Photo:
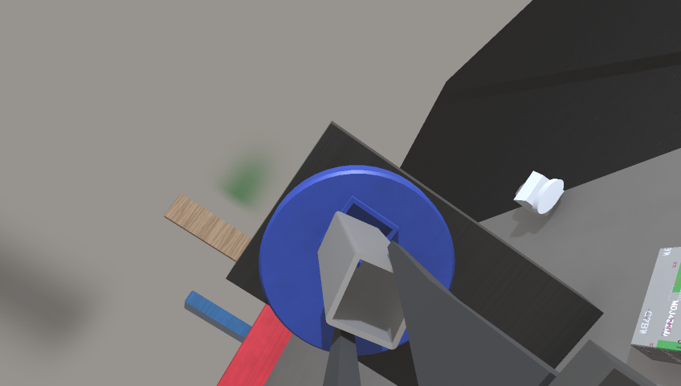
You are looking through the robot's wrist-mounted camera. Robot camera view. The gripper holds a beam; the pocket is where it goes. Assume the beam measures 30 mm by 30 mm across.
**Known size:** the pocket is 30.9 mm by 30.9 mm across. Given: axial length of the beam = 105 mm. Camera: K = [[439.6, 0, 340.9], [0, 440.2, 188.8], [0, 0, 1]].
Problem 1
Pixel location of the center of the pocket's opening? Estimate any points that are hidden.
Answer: (359, 235)
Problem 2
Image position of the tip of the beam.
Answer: (348, 241)
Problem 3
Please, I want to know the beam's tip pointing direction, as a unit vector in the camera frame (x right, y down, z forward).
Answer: [-0.08, -0.10, 0.99]
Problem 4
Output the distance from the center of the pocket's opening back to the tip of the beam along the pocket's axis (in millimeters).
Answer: 10 mm
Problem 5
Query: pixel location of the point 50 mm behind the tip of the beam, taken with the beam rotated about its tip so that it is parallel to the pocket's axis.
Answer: (350, 273)
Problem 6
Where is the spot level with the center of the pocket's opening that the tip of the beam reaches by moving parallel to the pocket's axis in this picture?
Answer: (348, 236)
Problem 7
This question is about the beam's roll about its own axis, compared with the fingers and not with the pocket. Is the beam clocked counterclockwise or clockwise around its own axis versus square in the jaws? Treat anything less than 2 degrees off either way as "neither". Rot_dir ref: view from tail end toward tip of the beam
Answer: counterclockwise
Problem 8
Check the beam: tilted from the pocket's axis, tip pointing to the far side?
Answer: yes
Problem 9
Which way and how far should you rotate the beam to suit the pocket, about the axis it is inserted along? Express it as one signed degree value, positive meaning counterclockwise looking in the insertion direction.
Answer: -10.1°
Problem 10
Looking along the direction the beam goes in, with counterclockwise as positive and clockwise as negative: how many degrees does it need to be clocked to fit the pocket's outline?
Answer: -10.1°
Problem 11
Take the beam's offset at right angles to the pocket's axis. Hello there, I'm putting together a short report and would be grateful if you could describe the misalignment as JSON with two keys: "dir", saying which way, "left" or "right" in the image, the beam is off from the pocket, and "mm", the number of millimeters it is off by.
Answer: {"dir": "left", "mm": 7}
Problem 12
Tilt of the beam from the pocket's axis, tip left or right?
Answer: left
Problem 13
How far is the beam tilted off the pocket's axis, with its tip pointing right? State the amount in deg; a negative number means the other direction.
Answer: -5.1
